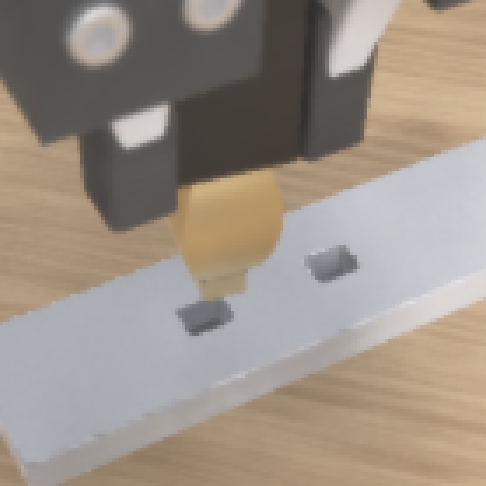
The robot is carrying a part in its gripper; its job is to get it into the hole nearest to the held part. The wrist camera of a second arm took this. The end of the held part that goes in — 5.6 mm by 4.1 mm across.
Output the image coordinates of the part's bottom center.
(220, 285)
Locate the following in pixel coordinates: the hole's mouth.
(205, 314)
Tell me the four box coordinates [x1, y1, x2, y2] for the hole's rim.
[174, 292, 237, 336]
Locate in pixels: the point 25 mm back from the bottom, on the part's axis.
(221, 121)
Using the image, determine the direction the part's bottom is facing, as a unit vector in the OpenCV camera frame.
[0.00, 0.60, 0.80]
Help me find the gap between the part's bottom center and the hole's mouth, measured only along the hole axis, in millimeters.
7.2 mm
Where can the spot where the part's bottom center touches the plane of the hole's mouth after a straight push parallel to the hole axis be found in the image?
(219, 323)
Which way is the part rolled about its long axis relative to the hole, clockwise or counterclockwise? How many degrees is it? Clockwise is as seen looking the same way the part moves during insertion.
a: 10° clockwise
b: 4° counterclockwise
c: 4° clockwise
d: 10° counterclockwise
a
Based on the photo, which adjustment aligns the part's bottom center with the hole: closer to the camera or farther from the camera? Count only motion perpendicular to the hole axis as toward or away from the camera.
Farther
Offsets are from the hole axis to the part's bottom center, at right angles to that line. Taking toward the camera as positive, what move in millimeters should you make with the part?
-1.5 mm
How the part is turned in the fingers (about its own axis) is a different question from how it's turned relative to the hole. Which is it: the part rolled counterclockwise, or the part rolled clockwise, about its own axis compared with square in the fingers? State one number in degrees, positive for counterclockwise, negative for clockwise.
-10
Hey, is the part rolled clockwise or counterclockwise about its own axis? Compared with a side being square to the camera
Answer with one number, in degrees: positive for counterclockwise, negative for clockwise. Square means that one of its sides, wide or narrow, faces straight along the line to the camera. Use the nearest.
19
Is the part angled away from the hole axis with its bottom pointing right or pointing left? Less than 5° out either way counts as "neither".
neither
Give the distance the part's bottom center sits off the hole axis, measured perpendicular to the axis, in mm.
2.3 mm
